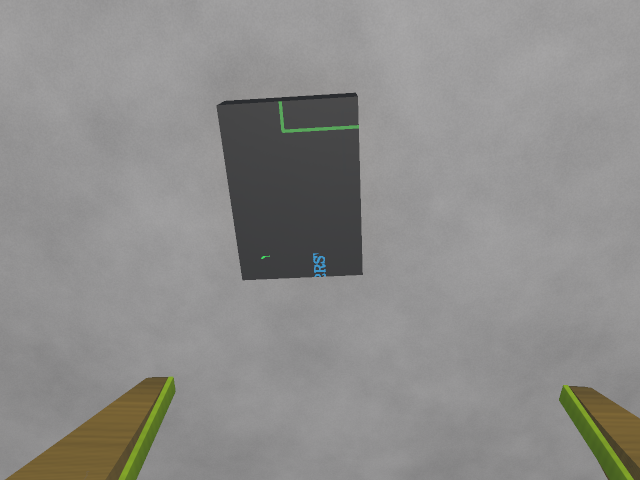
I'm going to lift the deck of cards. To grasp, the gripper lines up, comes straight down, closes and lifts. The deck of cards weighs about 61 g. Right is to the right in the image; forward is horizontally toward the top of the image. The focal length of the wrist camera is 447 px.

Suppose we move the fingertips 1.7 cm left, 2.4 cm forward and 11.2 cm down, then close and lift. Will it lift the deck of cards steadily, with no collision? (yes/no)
yes

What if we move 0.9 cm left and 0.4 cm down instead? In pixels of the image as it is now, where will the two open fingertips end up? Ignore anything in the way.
(146, 371) and (517, 379)
